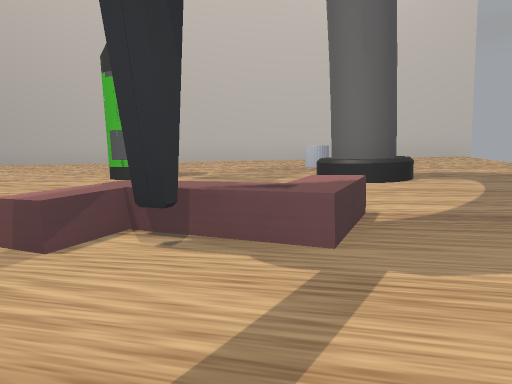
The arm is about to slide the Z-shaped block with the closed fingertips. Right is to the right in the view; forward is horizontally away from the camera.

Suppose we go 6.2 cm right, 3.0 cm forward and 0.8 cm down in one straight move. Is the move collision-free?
No
